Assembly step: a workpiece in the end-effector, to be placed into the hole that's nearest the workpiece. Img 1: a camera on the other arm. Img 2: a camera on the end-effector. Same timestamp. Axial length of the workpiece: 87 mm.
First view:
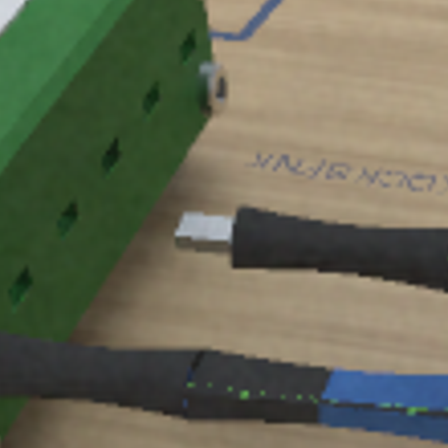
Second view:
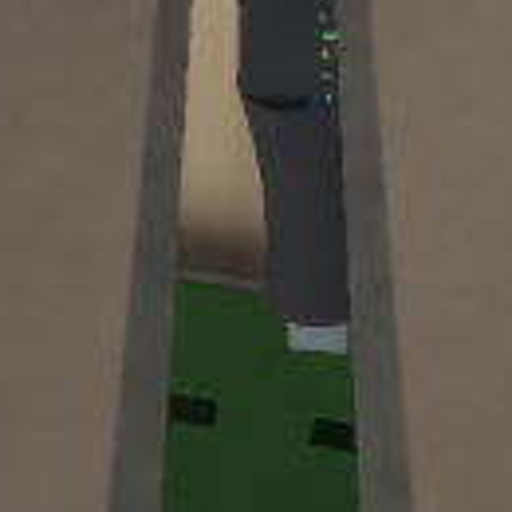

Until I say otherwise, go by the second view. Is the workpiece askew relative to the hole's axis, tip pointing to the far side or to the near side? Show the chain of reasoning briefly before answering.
Tip at (320, 341)
30 mm back along its center line: (297, 84)
If it were straight, that would be at (333, 116)
The difference has a component of 31.2 px to the far side
At about 11.53 px/mm, that's 31.2 / 11.53 = 2.7 mm
Its rear end leans asin(2.7 / 30) = 5° that way, so its tip points to the near side
=> Near side
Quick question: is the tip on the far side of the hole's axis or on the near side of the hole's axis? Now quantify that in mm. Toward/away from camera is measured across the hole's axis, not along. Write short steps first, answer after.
The second view: tip at (320, 341), hole at (343, 434)
The first view: tip at (180, 230), hole at (68, 220)
Let g be the gap along the axis, d the offset away from the second view's camera, and s the offset to the right in the second view
s ≈ -2.5 mm
In the second view it looks 6.7 mm out along the axis: 0.43 g + 0.9 d + 0.02 s = 6.7
In the first view it looks 12.1 mm out along the axis: 0.92 g + 0.22 d - 0.31 s = 12.1
Solving: g = 11.9 mm, d = 1.8 mm
=> 1.8 mm to the far side
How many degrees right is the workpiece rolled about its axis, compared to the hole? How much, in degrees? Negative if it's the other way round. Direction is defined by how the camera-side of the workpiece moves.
+1
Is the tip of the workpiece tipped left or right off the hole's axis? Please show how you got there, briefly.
Tip at (320, 341)
30 mm back along its center line: (297, 84)
If it were straight, that would be at (333, 116)
The difference has a component of 39.0 px left
At about 14.16 px/mm, that's 39.0 / 14.16 = 2.8 mm
Its rear end leans asin(2.8 / 30) = 5° that way, so its tip points right
=> Right
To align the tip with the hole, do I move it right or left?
Right
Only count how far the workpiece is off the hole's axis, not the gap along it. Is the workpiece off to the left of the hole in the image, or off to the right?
It's off to the left.
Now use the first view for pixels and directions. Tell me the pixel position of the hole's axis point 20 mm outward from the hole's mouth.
(242, 235)
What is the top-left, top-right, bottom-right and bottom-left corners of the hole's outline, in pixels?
(74, 197), (78, 217), (61, 242), (57, 222)
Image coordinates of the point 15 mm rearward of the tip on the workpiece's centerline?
(314, 245)
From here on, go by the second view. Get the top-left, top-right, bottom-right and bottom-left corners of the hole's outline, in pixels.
(314, 415), (375, 426), (372, 454), (310, 443)
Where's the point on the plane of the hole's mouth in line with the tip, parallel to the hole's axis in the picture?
(316, 410)
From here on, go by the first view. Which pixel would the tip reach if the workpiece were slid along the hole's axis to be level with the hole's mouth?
(79, 221)
